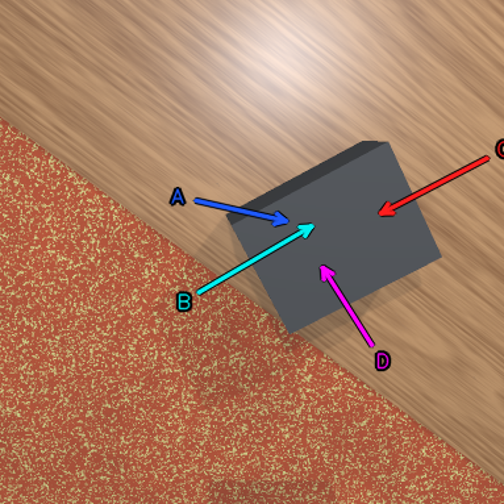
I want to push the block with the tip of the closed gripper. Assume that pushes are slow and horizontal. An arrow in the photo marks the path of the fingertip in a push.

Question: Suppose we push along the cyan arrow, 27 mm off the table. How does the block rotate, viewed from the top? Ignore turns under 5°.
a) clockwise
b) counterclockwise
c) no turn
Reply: a
